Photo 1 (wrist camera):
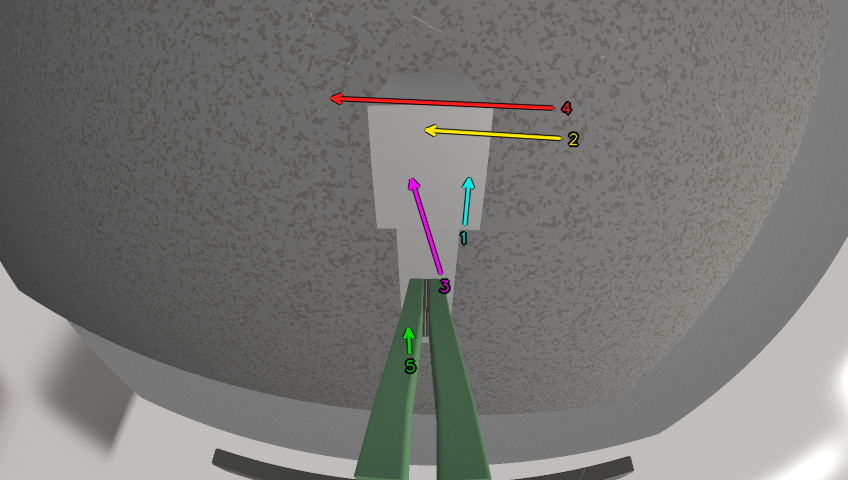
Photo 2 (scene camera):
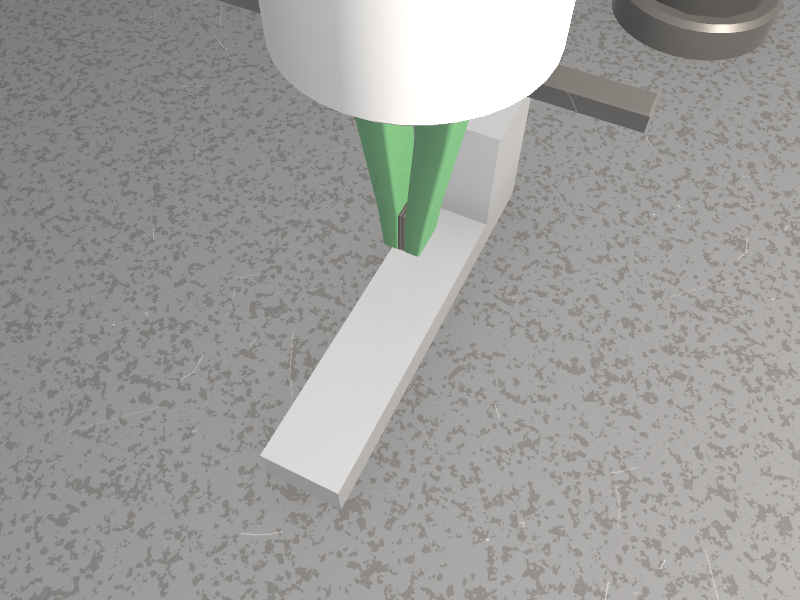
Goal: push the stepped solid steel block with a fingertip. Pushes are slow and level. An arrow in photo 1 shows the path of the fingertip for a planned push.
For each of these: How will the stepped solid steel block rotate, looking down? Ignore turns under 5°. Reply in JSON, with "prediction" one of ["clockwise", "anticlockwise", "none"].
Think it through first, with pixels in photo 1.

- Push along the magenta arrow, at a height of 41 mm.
Center of mass: [428, 211]
Path: [440, 273] to [411, 179]
Looking along the push, its line passes 1 mm right of the center of mass.
That leaves almost no lever to turn it.
Answer: {"prediction": "none"}
